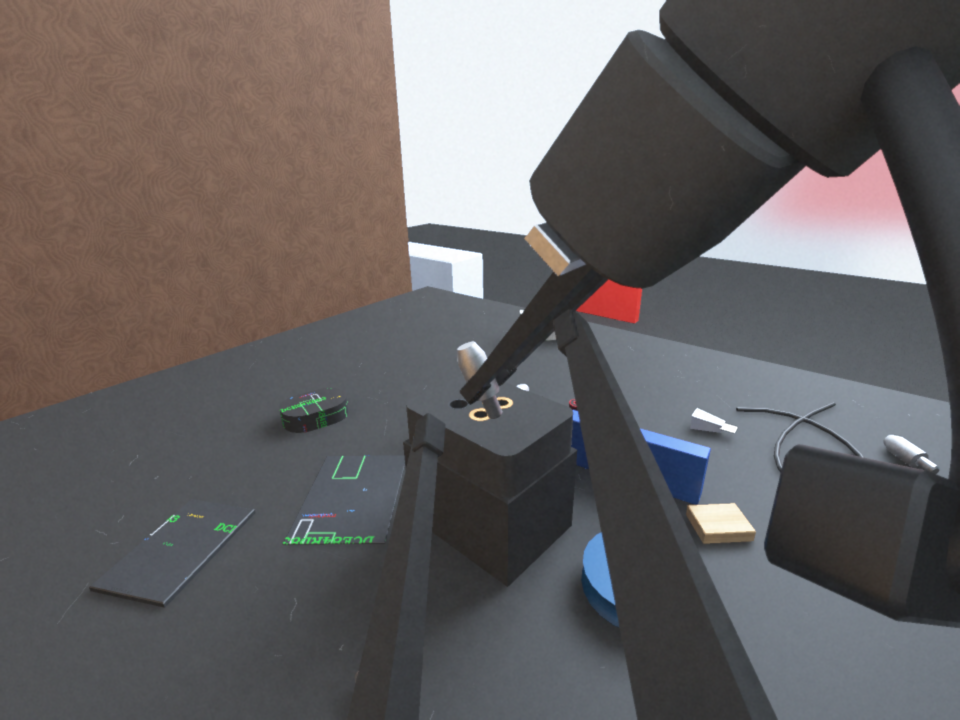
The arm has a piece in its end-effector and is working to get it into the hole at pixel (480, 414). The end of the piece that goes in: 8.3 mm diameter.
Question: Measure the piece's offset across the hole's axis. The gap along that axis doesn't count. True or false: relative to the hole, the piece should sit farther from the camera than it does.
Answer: True
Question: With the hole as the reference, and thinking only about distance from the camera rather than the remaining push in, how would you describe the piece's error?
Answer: Closer to the camera than the target
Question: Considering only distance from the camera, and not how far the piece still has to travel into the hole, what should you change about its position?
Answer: Move it farther from the camera
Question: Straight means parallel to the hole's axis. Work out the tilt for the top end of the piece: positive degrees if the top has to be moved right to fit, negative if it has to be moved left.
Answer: +21.0°
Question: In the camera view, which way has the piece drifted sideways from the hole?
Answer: To the right
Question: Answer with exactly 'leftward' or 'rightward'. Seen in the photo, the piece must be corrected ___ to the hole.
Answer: leftward
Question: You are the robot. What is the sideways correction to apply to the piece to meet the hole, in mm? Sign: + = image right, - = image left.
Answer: -8.7 mm
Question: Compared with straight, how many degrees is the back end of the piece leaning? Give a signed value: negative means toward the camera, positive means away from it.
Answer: +6.8°
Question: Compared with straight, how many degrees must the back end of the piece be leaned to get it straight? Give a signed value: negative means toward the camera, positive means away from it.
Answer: -6.8°
